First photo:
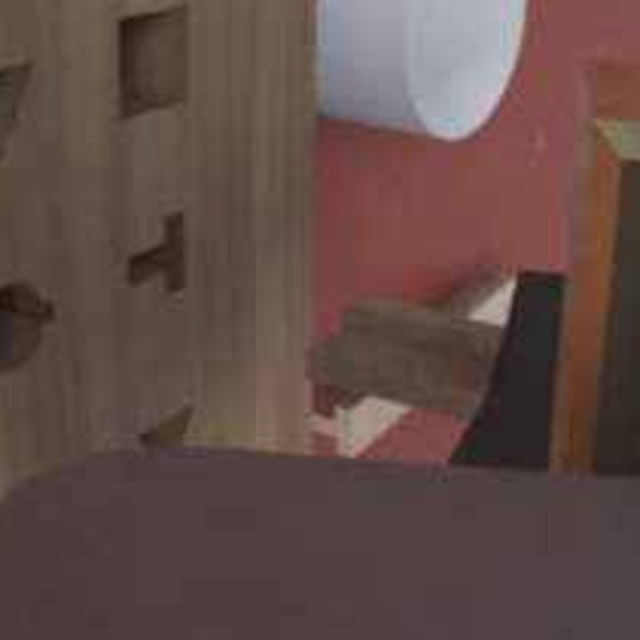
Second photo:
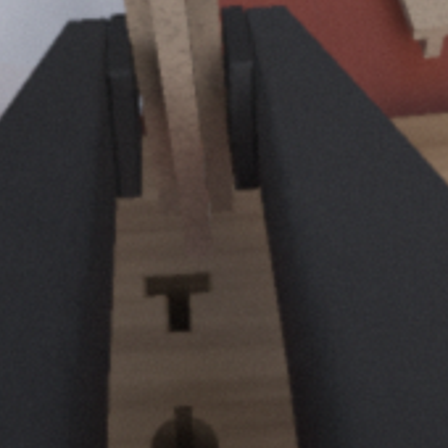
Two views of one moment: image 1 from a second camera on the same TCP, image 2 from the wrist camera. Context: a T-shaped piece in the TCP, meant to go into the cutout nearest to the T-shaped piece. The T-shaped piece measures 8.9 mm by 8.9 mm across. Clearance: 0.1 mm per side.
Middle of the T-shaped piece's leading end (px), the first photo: (332, 349)
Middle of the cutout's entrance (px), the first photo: (159, 261)
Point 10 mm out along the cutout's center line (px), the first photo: (231, 282)
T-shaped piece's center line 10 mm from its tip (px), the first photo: (420, 371)
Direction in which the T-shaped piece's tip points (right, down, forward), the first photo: [-0.88, -0.19, 0.43]
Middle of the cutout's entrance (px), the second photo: (178, 301)
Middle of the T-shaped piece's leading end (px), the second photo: (198, 225)
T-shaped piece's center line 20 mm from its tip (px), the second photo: (186, 132)
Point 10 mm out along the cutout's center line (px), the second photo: (175, 268)
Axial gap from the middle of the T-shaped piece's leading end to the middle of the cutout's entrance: 23.8 mm
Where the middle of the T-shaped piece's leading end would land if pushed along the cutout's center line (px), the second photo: (202, 310)
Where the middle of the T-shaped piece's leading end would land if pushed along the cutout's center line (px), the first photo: (150, 294)

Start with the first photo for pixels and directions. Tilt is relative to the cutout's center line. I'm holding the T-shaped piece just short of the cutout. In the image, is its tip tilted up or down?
Down

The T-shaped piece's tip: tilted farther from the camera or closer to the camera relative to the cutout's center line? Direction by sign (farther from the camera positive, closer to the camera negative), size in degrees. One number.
1

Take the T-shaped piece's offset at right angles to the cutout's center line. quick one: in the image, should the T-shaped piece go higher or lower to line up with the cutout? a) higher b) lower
a

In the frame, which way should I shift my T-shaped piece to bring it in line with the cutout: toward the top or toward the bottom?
top

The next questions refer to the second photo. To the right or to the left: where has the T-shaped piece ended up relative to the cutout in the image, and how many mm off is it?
To the right, 3.3 mm

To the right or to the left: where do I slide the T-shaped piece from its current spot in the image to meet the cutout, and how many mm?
To the left, 3.3 mm
